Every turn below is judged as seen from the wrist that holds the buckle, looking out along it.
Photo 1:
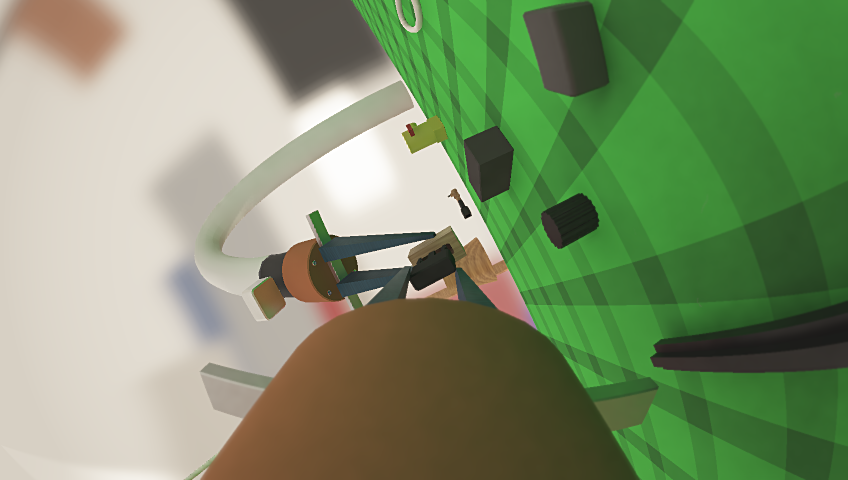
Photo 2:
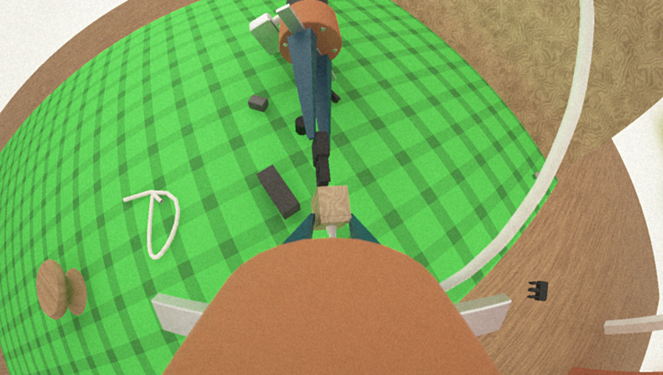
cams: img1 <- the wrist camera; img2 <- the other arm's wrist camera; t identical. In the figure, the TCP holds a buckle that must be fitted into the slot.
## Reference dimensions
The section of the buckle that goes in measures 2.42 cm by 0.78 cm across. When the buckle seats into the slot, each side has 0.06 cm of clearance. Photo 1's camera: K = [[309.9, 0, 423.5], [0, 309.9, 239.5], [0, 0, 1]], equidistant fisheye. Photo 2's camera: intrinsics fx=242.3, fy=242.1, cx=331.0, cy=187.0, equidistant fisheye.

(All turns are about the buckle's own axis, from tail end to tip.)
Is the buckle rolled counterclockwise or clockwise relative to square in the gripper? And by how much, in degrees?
32° counterclockwise
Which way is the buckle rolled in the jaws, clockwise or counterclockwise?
counterclockwise
